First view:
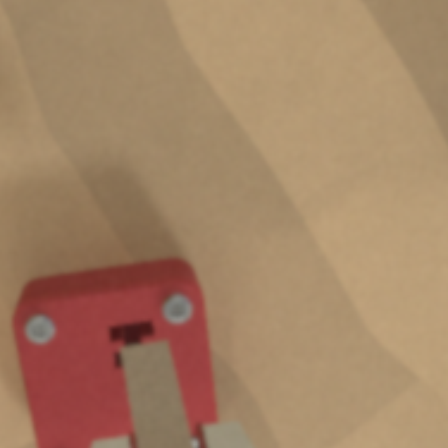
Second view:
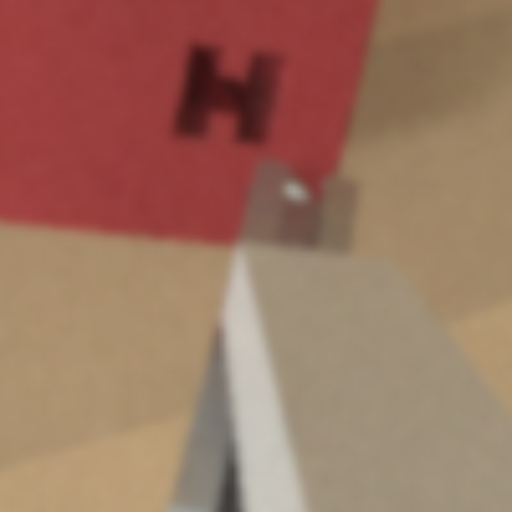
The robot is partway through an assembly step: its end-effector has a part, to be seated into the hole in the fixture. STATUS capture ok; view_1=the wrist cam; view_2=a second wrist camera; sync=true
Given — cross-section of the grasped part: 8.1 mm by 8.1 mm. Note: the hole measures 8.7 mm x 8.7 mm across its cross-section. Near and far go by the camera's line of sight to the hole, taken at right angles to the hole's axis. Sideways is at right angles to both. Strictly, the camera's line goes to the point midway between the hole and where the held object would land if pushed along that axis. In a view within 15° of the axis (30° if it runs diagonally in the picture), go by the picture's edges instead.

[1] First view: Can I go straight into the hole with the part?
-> Not yet. Swing the part's back end 4° left and 17° toward the camera, pivoting on its tip. Move the part 2.1 mm left and 2.9 mm away from the camera. Then push it straight in.
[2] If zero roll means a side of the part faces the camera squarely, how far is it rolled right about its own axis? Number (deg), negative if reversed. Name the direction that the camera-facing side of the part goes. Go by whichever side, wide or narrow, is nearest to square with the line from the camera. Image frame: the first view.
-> +3
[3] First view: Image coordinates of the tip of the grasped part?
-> (146, 362)
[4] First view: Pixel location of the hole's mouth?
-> (133, 344)
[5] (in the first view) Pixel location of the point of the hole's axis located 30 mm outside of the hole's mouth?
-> (137, 406)
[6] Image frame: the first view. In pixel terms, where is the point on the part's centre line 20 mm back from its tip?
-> (162, 440)
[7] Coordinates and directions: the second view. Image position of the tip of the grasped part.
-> (298, 215)
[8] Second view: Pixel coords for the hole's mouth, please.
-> (230, 96)
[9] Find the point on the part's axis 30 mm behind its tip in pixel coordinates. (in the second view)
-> (258, 416)
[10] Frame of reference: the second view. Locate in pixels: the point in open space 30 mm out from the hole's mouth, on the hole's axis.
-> (304, 255)
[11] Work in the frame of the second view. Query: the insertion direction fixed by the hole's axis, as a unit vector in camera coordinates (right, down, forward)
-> [-0.06, -0.33, 0.94]
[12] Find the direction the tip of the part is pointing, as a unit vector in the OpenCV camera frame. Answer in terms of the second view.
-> [0.24, -0.33, 0.91]
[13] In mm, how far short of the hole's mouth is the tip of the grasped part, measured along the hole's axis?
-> 18.1 mm
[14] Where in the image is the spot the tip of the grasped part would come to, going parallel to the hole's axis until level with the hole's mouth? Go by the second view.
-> (255, 124)
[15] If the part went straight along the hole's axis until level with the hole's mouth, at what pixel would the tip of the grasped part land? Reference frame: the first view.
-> (142, 329)
